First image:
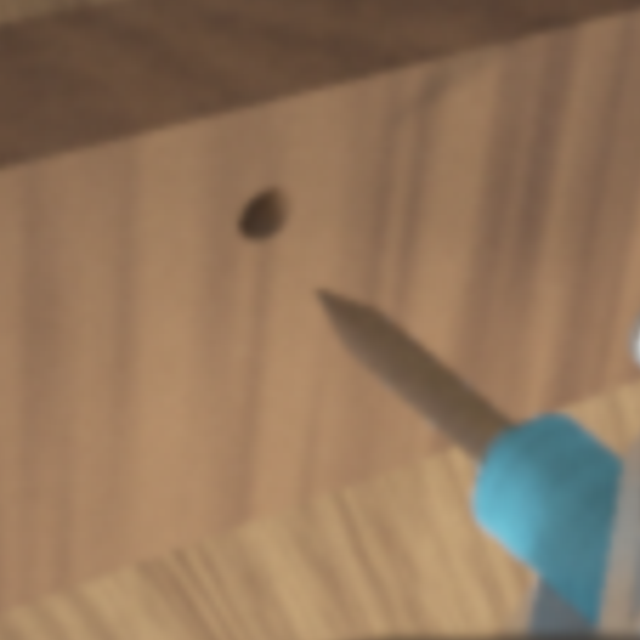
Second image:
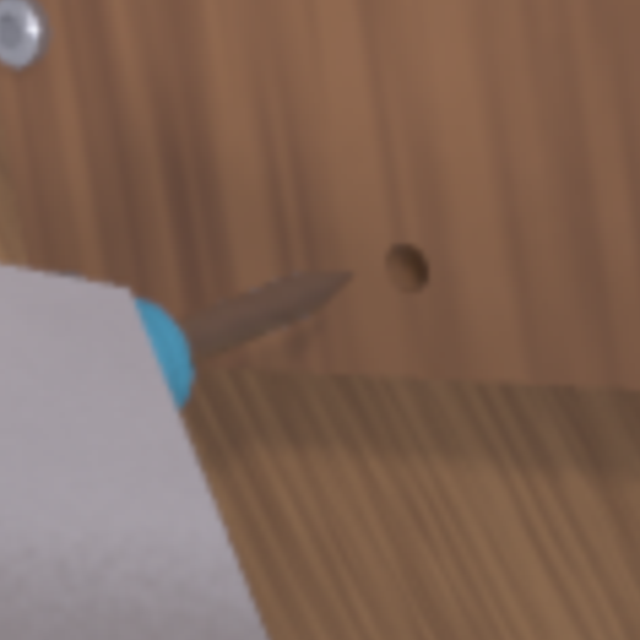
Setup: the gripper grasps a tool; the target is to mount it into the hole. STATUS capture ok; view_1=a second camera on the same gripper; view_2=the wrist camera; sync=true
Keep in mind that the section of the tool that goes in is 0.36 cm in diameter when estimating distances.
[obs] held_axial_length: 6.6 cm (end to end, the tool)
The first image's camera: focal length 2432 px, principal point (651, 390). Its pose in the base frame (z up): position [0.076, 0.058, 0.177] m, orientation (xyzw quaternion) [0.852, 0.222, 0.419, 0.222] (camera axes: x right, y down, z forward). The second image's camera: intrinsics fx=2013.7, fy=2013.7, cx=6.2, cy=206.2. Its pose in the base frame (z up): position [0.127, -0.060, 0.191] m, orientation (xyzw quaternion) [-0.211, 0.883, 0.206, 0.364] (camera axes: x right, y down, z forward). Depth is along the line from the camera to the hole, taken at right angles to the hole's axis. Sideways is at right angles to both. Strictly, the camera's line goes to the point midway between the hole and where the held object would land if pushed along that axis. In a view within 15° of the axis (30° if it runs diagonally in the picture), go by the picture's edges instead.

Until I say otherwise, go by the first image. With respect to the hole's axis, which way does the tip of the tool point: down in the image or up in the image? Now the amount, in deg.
3 degrees down
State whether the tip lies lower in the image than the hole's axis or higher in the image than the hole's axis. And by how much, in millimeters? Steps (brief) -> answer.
Tip at (317, 291), hole at (265, 214)
Gap along the axis ≈ 7.5 mm
Pushed straight in, it lands at (258, 232)
Its miss has a component of 17.4 px down in the image
Scale that way ≈ 14.71 px/mm
Offset = 17.4 / 14.71 = 1.2 mm
So: 1.2 mm lower
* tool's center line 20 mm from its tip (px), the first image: (505, 452)
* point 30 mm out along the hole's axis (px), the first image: (525, 471)
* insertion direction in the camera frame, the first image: [-0.62, -0.56, 0.55]
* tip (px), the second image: (351, 274)
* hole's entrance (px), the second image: (406, 268)
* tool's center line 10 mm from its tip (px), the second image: (264, 309)
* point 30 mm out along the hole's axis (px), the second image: (151, 366)
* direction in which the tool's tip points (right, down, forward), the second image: [0.75, -0.25, 0.61]
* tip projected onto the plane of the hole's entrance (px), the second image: (408, 252)
